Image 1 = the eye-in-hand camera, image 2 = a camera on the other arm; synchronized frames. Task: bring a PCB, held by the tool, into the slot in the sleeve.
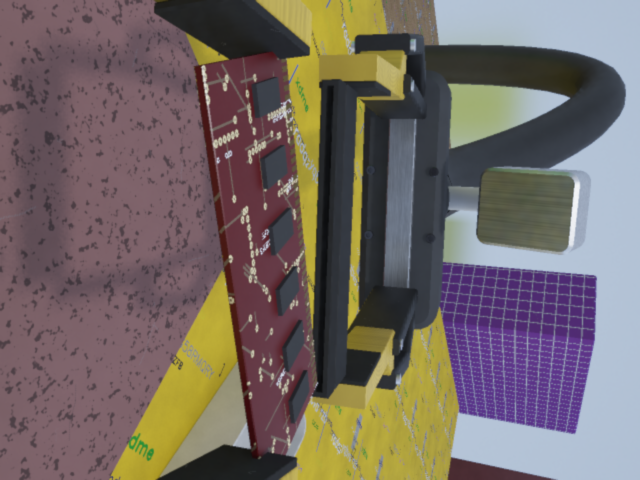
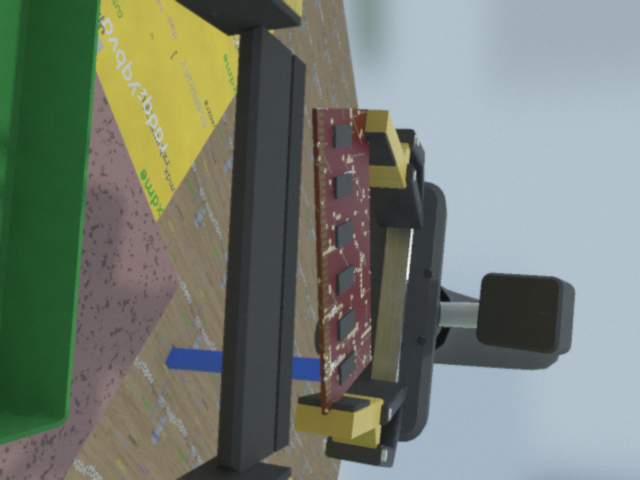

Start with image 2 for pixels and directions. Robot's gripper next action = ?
Swing the PCB's tail end 16° toward the bottom of the picture, pivoting on its leading end. Turn it 2° clockwise, as seen from its tail end. Move the PCB 4 mm toward the top of the picture. Then slide it straight in.
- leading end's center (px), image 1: (300, 233)
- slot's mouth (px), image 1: (324, 242)
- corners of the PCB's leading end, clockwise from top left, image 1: (280, 59), (287, 58), (316, 376), (311, 376)
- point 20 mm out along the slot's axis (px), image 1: (303, 250)
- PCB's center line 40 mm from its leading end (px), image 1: (237, 311)
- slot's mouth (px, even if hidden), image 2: (288, 250)
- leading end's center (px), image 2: (319, 270)
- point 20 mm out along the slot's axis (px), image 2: (320, 255)
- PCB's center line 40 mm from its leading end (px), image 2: (366, 240)
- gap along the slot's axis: 21 mm
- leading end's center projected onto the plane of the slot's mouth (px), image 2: (285, 267)
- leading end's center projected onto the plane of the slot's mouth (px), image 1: (323, 228)
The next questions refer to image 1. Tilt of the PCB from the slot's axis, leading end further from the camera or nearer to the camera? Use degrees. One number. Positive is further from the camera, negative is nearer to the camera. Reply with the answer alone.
-5
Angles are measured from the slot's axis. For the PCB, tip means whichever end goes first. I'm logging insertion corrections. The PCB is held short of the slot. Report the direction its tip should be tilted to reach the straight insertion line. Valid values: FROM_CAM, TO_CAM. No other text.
FROM_CAM
